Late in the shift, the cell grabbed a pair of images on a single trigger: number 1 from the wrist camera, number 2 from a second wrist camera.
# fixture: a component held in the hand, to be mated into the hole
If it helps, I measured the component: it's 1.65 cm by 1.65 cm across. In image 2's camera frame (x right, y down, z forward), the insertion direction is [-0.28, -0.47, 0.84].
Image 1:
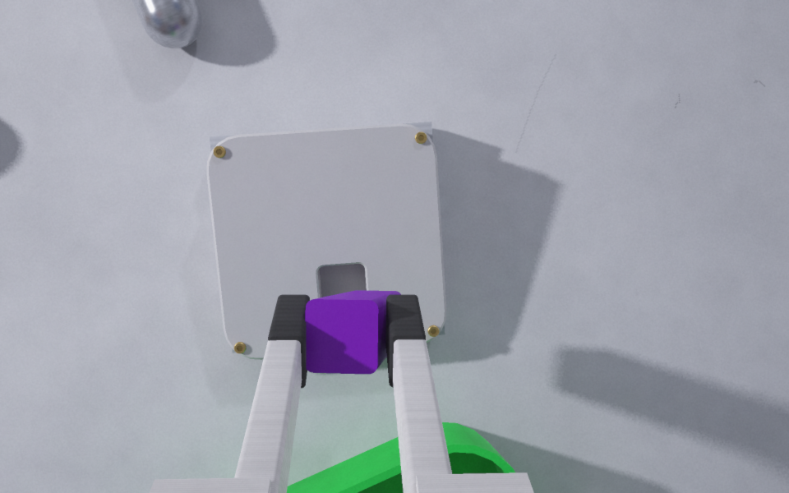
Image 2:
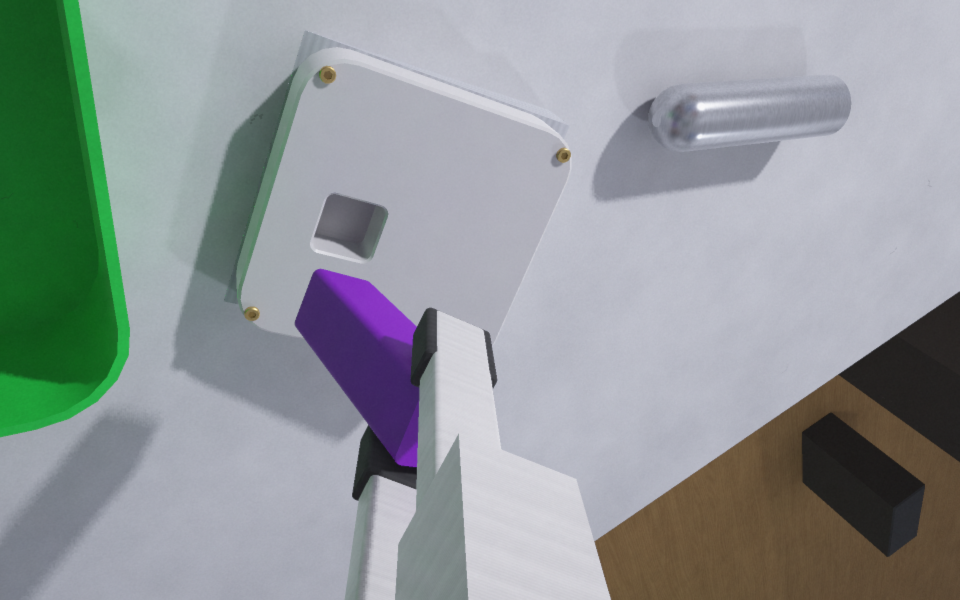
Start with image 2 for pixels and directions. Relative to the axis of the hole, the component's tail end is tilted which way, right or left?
right
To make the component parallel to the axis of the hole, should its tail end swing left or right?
left
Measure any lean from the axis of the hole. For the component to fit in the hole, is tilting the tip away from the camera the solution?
No
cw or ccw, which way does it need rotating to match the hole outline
ccw
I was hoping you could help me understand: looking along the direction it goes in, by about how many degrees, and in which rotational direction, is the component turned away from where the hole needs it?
5° clockwise
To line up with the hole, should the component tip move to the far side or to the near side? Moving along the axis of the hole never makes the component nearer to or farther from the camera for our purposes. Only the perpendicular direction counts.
near side
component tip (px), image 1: (375,316)
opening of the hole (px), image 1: (342,288)
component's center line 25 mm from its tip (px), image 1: (365,322)
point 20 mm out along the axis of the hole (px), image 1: (342,300)
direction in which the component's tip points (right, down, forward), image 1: [0.09, 0.04, 0.99]
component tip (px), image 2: (333,304)
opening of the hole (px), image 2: (349,229)
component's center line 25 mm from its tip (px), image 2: (370,345)
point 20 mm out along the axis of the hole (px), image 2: (360,259)
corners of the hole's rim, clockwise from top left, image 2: (329,192), (388,209), (368,263), (310,248)
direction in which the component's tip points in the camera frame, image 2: [-0.48, -0.36, 0.80]
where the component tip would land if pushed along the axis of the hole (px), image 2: (321,258)
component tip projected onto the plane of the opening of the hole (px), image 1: (372,298)
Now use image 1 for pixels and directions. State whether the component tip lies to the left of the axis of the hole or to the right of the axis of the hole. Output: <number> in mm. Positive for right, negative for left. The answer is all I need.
10.8
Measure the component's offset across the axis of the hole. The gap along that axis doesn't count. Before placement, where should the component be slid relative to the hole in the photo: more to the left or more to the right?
It should be slid more to the left.
